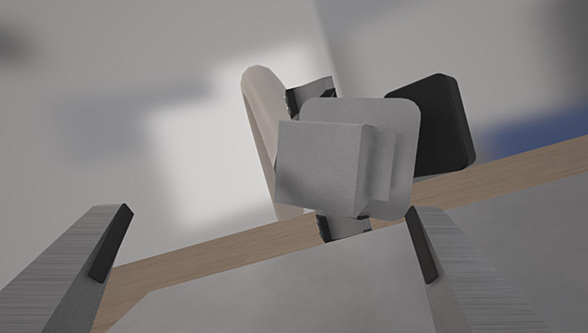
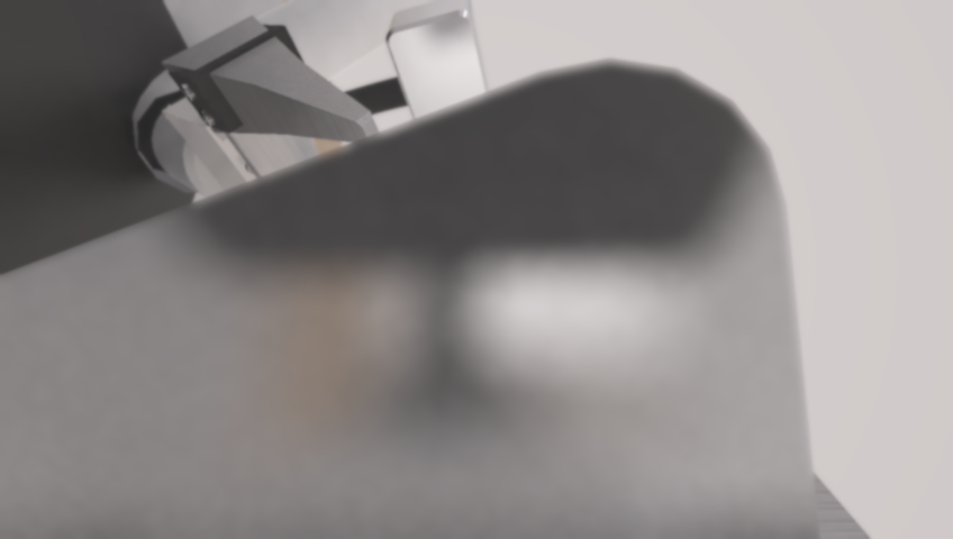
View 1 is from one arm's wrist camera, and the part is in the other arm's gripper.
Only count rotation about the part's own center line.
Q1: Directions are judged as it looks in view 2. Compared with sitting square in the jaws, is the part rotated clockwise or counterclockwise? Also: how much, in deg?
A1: Counterclockwise, 20°

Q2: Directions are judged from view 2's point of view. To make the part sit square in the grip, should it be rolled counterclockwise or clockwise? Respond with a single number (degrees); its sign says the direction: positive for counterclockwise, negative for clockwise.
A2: -20
